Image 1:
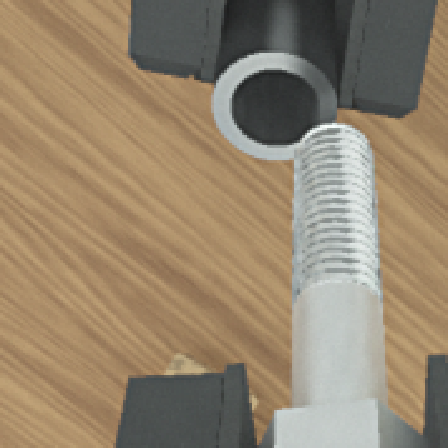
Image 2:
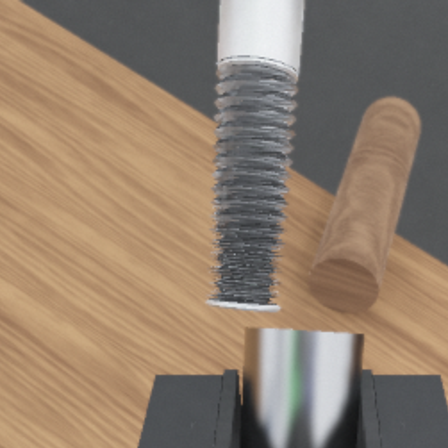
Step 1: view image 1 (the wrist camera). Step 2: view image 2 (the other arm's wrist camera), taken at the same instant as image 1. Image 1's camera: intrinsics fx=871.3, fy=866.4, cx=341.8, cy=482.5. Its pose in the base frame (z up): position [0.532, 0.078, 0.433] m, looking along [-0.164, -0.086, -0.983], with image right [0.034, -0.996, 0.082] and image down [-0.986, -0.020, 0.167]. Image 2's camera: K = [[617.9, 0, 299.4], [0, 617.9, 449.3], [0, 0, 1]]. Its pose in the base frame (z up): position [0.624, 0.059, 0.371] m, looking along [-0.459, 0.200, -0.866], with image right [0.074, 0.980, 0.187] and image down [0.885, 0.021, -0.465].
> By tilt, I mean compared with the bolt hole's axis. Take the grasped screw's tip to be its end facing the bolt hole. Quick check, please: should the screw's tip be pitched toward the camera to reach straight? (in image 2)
Yes

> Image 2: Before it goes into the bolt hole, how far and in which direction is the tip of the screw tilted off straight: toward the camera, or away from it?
4° away from the camera
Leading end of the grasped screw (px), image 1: (334, 156)
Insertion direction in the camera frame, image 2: [-0.06, 0.98, 0.19]
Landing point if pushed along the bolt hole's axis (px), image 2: (242, 326)
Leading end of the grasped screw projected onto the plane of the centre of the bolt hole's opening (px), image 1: (333, 143)
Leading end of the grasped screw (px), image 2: (243, 308)
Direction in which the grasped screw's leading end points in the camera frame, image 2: [-0.09, 0.96, 0.26]
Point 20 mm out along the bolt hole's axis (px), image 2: (313, 191)
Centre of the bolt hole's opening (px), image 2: (305, 330)
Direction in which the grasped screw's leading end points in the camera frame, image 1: [-0.02, -0.83, 0.56]
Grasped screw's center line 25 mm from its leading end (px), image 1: (336, 271)
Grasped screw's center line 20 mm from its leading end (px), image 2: (252, 170)
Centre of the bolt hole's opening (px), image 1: (275, 109)

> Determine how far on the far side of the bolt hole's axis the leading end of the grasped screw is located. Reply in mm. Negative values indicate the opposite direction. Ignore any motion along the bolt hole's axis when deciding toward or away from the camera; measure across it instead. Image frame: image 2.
4.0

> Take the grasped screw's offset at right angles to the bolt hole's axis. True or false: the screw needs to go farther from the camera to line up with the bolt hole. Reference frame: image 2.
False
